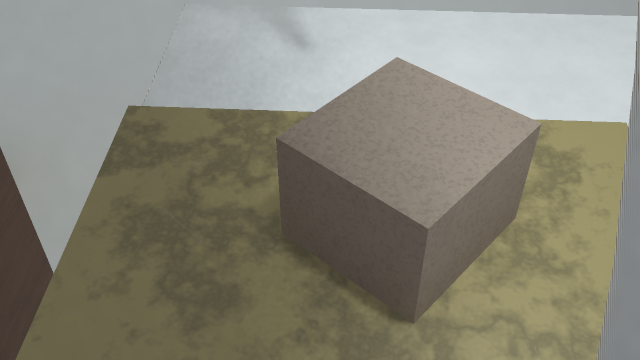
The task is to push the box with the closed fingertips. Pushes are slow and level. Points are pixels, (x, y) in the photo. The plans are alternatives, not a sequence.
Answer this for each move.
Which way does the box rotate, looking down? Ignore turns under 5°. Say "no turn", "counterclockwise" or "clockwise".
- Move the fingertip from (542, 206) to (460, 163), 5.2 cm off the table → counterclockwise
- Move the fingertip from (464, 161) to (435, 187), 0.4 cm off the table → no turn
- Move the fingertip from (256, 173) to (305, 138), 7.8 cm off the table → clockwise
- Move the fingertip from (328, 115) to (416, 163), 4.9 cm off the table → clockwise
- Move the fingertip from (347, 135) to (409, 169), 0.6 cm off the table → clockwise
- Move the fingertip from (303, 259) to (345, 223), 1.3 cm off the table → clockwise
